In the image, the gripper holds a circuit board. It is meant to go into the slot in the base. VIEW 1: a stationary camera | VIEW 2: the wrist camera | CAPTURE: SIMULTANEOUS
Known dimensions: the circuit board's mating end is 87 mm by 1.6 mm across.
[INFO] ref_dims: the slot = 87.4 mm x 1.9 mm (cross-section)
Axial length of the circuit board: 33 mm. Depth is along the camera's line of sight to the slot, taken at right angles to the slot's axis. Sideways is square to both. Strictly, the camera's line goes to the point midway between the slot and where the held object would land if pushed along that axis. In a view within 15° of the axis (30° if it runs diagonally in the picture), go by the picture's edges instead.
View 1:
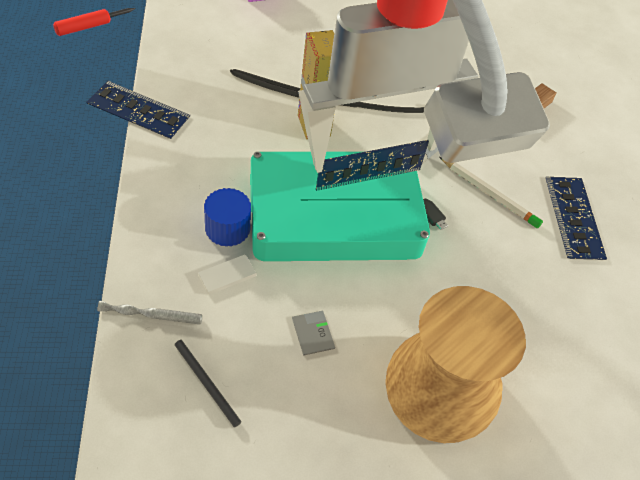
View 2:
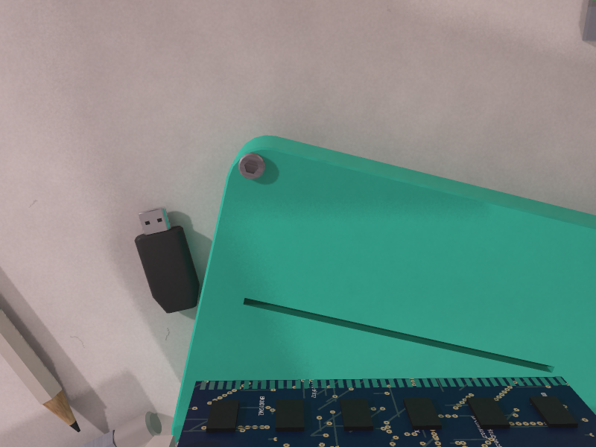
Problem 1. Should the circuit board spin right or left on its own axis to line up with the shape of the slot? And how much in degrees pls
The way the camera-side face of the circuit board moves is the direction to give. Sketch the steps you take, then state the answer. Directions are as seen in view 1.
Across its leading end, its midline runs from (318, 189) to (417, 170)
Matched to the slot, that would run from (315, 179) to (420, 179)
So it's rolled about 14° right
Answer: 14 deg left

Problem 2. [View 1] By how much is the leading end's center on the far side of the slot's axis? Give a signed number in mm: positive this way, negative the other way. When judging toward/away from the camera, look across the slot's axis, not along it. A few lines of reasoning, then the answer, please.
View 1: leading end at (368, 179), slot at (355, 199)
View 2: leading end at (379, 381), slot at (402, 336)
Let g be the gap along the axis, d the offset away from view 1's camera, and s the offset to the right in view 1
s ≈ 6.7 mm
In view 1 it looks 17.2 mm out along the axis: 0.65 g + 0.76 d - 0.01 s = 17.2
In view 2 it looks -9.1 mm across the axis (right is positive): -0.81 d - 0.59 s = -9.1
Solving: g = 19.1 mm, d = 6.4 mm
Answer: 6.4

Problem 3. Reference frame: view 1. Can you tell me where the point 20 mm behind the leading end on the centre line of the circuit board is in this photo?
(372, 162)

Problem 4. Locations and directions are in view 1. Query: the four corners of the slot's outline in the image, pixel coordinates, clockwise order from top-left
(302, 198), (407, 198), (407, 200), (303, 200)

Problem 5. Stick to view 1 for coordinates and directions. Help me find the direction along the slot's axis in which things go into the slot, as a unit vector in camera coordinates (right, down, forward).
[-0.08, 0.58, 0.81]

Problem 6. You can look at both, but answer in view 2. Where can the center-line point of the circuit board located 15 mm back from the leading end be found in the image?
(390, 418)

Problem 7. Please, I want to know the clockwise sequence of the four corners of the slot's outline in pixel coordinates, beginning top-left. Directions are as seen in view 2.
(251, 299), (548, 365), (546, 371), (249, 305)

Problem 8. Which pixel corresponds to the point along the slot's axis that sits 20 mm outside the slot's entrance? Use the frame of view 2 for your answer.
(419, 375)

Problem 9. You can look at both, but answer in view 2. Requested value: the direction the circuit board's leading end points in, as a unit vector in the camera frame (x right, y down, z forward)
[-0.02, -0.27, 0.96]

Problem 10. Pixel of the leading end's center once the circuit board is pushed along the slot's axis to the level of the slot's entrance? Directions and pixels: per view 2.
(368, 343)

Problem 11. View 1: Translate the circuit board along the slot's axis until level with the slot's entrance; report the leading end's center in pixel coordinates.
(365, 195)
